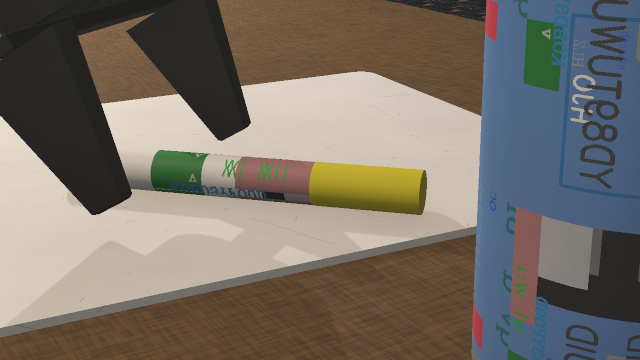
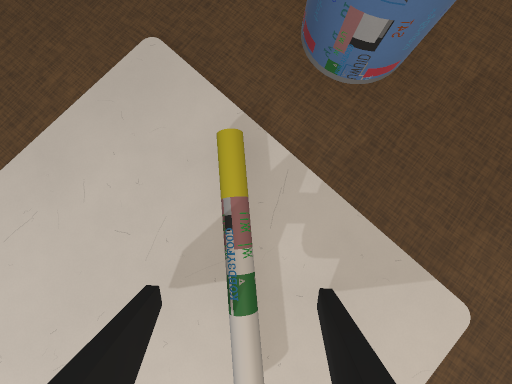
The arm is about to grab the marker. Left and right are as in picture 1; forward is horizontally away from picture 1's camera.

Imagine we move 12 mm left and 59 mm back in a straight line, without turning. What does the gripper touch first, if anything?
The marker
